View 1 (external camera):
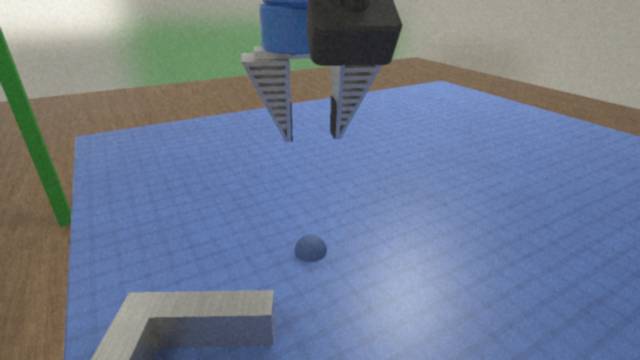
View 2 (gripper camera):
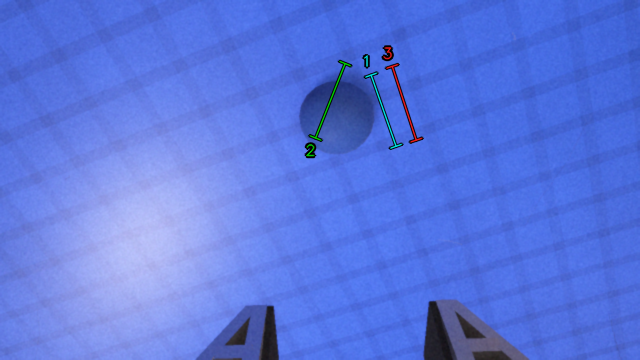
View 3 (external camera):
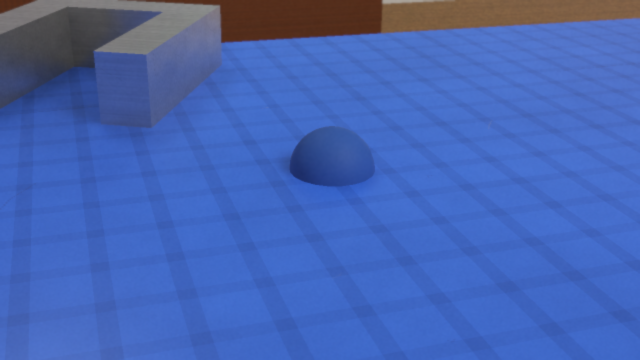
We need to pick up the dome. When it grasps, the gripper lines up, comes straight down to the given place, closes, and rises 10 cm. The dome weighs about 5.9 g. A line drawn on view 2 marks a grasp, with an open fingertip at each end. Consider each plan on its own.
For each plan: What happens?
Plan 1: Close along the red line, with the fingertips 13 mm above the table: The fingers miss it, and close on air.
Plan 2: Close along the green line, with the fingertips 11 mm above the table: A finger hits the dome on the way in.
